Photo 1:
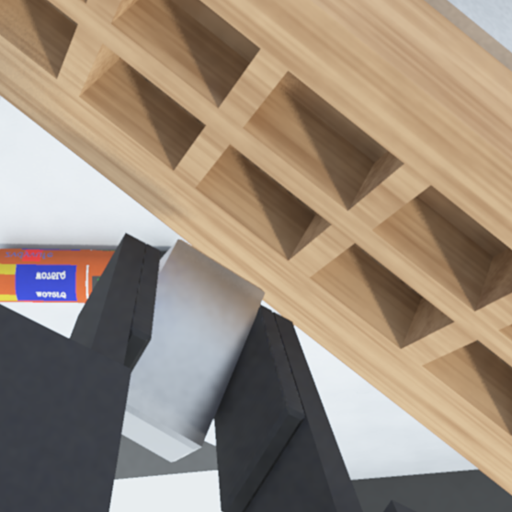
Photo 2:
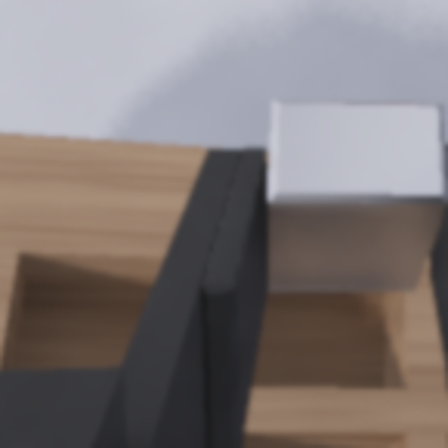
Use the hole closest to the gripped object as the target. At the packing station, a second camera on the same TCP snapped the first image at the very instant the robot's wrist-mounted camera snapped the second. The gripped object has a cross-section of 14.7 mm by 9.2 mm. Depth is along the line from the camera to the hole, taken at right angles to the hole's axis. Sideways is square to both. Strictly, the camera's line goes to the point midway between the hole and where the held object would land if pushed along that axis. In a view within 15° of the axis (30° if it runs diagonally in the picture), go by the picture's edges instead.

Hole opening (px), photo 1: (260, 205)
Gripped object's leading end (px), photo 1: (211, 275)
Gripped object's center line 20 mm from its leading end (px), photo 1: (153, 395)
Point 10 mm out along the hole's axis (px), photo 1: (230, 250)
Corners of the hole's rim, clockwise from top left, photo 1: (229, 144), (331, 224), (288, 260), (195, 188)
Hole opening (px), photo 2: (322, 324)
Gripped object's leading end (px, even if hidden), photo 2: (342, 249)
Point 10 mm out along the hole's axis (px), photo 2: (338, 297)
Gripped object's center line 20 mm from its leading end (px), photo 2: (355, 171)
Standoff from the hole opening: 12.7 mm
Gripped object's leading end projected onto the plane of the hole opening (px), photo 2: (321, 287)
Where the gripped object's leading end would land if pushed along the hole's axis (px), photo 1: (249, 218)
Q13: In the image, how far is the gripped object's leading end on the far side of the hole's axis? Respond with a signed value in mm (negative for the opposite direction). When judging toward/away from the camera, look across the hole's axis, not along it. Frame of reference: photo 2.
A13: 3.5
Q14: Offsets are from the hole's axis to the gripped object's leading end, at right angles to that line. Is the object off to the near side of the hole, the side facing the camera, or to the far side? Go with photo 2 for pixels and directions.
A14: far
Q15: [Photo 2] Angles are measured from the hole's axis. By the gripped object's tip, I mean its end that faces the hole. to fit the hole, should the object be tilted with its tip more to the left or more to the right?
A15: left
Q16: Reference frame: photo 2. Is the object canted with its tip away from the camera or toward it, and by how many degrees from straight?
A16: Tip away from the camera, 3.8°
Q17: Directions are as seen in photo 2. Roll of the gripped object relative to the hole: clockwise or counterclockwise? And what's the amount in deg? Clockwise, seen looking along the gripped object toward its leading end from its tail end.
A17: 0.0 degrees
